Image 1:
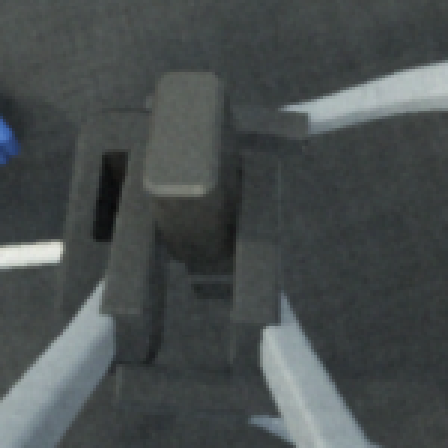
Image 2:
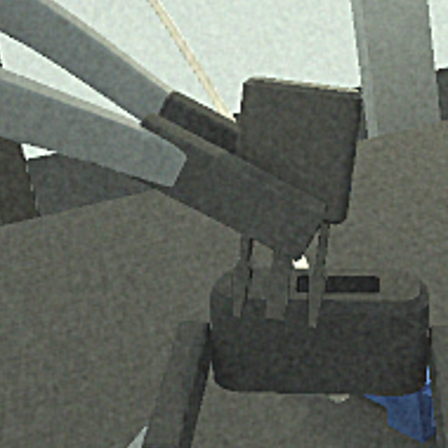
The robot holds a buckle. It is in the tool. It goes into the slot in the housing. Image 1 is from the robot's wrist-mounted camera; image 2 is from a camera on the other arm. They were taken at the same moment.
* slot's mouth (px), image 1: (118, 195)
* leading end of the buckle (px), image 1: (221, 256)
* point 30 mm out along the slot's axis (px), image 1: (103, 129)
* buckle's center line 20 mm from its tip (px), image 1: (206, 201)
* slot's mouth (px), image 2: (338, 284)
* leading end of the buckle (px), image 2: (275, 313)
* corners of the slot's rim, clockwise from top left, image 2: (297, 274), (379, 276), (380, 293), (294, 292)
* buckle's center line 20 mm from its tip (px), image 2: (288, 209)
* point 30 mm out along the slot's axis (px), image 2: (337, 147)
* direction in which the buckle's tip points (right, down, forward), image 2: [-0.12, 0.98, 0.14]
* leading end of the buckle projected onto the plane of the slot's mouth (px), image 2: (276, 331)
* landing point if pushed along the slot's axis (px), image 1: (222, 262)
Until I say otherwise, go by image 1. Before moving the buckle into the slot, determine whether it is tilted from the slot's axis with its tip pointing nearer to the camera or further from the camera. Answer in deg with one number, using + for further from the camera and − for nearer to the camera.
-9
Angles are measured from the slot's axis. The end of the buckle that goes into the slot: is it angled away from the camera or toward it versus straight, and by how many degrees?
Toward the camera, 9°
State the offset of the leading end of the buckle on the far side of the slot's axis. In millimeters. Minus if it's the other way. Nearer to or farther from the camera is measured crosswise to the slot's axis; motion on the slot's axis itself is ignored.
-15.3
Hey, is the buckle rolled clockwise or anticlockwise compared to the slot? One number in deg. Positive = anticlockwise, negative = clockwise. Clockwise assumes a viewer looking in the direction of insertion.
0
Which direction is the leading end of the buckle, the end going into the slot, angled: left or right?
right
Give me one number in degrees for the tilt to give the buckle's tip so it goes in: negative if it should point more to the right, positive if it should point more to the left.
+6°
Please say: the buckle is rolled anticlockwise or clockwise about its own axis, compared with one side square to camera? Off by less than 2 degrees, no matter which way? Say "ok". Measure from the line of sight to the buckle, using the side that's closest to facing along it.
clockwise
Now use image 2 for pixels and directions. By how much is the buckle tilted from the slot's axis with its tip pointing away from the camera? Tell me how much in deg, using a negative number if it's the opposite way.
-7
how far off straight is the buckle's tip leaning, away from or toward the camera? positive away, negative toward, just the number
-7°
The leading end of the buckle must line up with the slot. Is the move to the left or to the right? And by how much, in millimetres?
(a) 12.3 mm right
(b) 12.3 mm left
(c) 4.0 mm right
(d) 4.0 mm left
a
